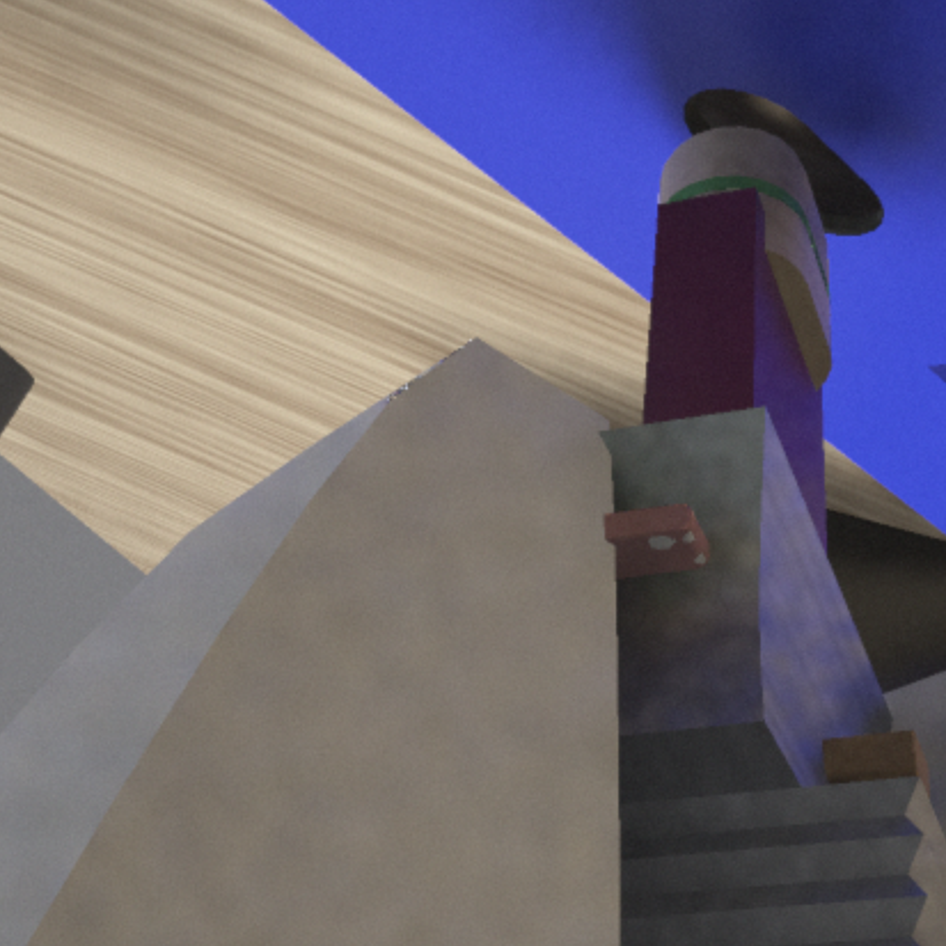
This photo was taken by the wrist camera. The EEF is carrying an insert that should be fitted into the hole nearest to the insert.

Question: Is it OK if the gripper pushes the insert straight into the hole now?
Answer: Not yet. Swing the insert's back end 17° left and 20° away from the camera, pivoting on its tip. Roll it 27° counterclockwise, as seen from its back end. Shift the insert 1.1 mm right and 2.0 mm away from the camera. Then push it straight in.
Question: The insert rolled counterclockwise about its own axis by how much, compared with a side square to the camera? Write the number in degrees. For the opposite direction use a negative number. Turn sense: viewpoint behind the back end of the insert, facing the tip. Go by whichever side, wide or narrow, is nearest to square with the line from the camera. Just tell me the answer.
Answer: +15
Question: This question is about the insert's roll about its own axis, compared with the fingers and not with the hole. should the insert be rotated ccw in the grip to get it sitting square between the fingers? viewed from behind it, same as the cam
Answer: yes
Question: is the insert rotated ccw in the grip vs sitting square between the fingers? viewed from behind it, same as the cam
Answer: no
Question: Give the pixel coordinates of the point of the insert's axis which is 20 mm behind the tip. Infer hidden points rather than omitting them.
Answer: [742, 454]
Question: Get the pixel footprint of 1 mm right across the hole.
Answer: 14.3
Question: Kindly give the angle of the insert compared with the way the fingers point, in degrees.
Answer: 0
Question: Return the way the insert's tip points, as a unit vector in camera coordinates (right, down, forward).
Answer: [0.01, -0.77, 0.64]
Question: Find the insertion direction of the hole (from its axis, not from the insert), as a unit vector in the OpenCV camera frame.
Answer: [0.37, -0.85, 0.37]
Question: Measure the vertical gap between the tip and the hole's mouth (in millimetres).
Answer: 5.5
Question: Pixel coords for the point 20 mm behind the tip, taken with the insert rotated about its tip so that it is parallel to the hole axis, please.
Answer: [627, 474]
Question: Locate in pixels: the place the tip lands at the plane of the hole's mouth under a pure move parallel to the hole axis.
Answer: [776, 146]
